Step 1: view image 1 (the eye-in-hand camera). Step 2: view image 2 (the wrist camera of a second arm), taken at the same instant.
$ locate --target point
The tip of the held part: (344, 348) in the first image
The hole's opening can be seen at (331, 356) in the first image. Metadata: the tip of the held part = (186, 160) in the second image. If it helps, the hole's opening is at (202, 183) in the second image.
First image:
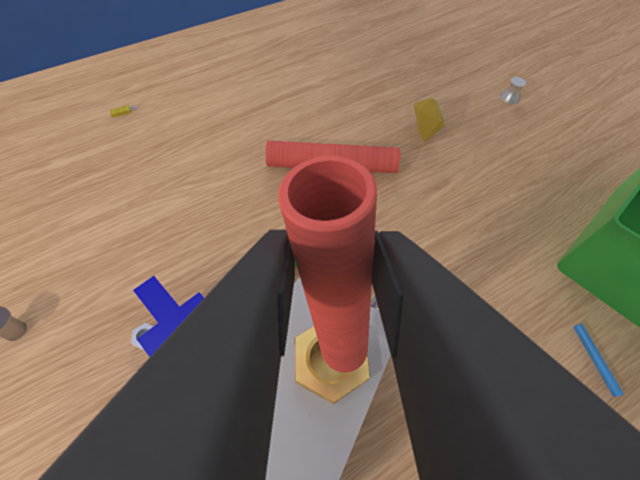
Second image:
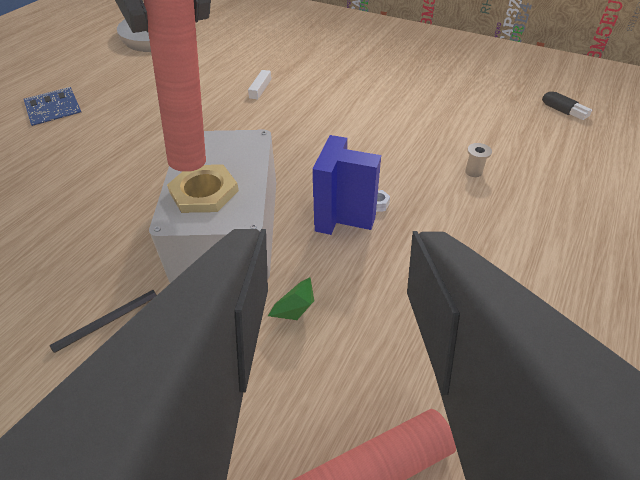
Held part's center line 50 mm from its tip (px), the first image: (340, 309)
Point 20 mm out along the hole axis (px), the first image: (333, 346)
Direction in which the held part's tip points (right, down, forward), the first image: [0.09, 0.55, 0.83]
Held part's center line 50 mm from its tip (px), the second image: (178, 87)
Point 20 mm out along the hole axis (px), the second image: (195, 159)
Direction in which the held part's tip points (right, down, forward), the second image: [-0.11, 0.70, 0.71]
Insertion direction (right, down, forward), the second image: [0.01, 0.68, 0.73]
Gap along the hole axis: 21 mm
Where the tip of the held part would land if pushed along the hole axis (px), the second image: (193, 185)
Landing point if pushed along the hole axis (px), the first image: (341, 358)

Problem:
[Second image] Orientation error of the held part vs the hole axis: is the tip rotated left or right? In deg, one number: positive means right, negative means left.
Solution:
-7
